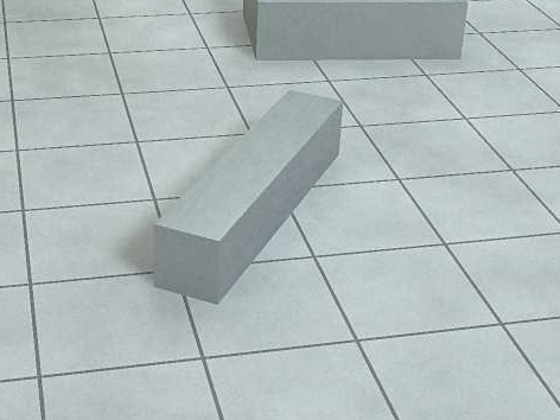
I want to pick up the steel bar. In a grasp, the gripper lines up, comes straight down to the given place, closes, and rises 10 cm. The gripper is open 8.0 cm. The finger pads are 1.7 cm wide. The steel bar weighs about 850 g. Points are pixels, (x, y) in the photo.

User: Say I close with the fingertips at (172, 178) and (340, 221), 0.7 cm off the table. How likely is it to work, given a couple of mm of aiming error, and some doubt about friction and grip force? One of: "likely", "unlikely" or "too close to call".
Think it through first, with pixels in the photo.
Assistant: Way in: clear.
The fingers overlap it by 2.1 cm from their tips.
Width at the pads: 2.7 cm
Once gripped, the pads press on it head-on.
Weight: about 850 g
Center of mass: (257, 184), 0.1 cm horizontally from the middle of where it's gripped
The pads can hold that.
Answer: likely
